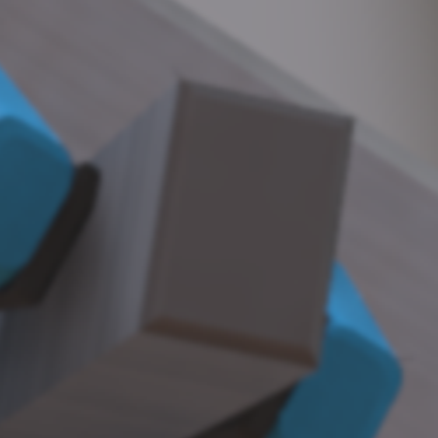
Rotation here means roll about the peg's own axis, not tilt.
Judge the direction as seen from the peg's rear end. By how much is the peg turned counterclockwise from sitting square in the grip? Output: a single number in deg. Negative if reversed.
-18
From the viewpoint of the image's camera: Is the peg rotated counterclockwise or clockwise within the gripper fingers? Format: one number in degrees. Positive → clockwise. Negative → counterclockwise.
-18
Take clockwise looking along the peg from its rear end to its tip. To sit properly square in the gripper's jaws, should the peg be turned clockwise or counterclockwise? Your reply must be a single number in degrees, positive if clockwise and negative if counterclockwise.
-18
